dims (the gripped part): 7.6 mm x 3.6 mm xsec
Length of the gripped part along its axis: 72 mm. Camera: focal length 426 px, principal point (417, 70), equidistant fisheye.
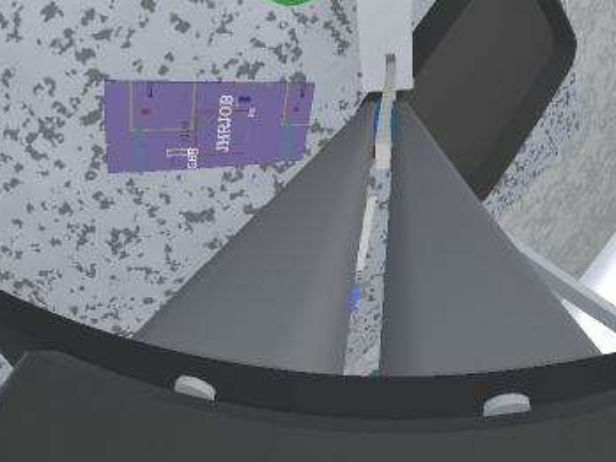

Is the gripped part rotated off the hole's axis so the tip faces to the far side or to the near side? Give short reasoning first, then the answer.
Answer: Tip at (392, 71)
50 mm back along its center line: (386, 121)
If it were straight, that would be at (403, 138)
The difference has a component of 18.1 px to the near side
At about 2.68 px/mm, that's 18.1 / 2.68 = 6.8 mm
Its rear end leans asin(6.8 / 50) = 8° that way, so its tip points to the far side
=> far side
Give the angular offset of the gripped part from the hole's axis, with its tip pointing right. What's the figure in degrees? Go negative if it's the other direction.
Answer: 5
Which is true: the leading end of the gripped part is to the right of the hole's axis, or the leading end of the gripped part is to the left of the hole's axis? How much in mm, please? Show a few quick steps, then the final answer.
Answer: Tip at (392, 71), hole at (390, 62)
Gap along the axis ≈ 9.1 mm
Pushed straight in, it lands at (390, 62)
Its miss has a component of 0.2 px right
Scale that way ≈ 2.28 px/mm
Offset = 0.2 / 2.28 = 0.1 mm
=> 0.1 mm right
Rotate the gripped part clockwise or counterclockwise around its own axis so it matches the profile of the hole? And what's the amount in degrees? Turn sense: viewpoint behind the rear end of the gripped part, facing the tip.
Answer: 1° counterclockwise
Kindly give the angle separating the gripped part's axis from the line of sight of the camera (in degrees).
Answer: 18
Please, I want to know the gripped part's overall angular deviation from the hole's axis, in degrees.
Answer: 9
